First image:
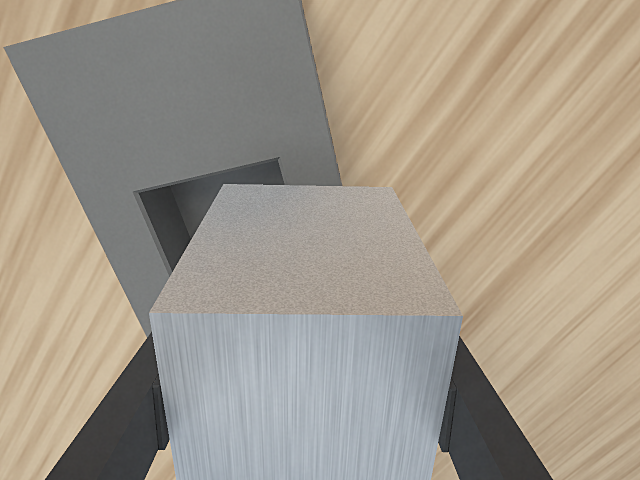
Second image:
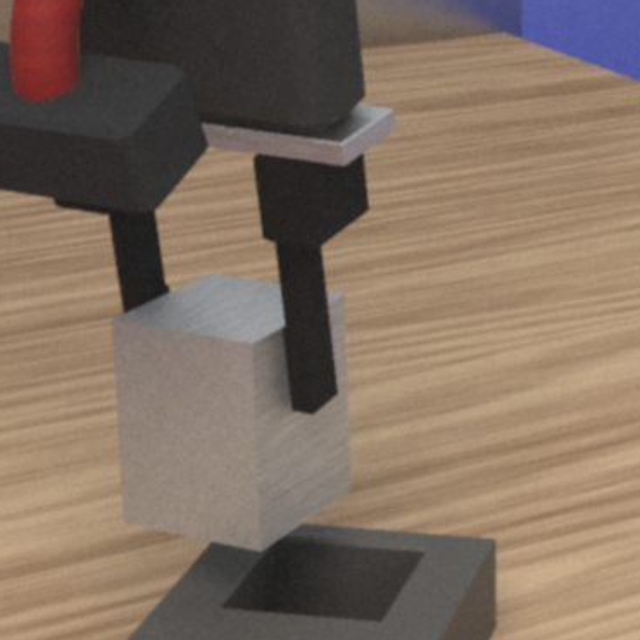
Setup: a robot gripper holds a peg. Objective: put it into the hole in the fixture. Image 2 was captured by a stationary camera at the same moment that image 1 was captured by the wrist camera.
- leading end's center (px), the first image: (307, 260)
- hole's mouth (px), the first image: (229, 242)
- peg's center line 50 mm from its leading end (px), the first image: (305, 406)
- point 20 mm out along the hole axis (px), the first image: (215, 276)
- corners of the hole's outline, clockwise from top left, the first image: (137, 194), (277, 161), (312, 286), (188, 312)
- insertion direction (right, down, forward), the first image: [-0.01, -0.42, 0.91]
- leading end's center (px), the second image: (239, 506)
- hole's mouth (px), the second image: (325, 576)
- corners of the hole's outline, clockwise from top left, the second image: (275, 536), (424, 548), (379, 619), (219, 606)
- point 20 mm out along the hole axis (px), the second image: (323, 504)
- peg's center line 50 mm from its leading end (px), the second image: (231, 322)
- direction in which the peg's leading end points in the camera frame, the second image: [-0.02, 0.97, 0.25]
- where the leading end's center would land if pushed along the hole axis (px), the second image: (241, 564)
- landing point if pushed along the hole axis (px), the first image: (307, 234)
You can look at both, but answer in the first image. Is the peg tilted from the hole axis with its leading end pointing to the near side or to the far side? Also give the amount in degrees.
0°
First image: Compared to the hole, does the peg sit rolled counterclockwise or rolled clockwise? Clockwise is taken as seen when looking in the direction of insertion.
clockwise
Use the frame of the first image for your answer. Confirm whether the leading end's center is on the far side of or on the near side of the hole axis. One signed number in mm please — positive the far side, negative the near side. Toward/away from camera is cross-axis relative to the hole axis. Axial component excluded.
-8.1
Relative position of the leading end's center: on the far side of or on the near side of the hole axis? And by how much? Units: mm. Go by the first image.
near side, 8.1 mm
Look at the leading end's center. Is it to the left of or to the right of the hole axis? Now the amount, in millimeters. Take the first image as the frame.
right, 22.1 mm
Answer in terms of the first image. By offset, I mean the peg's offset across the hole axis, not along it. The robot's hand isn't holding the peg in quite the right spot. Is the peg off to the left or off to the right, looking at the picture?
It's off to the right.
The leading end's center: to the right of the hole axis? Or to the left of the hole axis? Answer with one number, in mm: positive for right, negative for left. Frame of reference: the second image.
-21.0
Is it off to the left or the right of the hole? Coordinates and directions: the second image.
left
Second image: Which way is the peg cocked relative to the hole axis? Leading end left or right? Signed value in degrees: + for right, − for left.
0
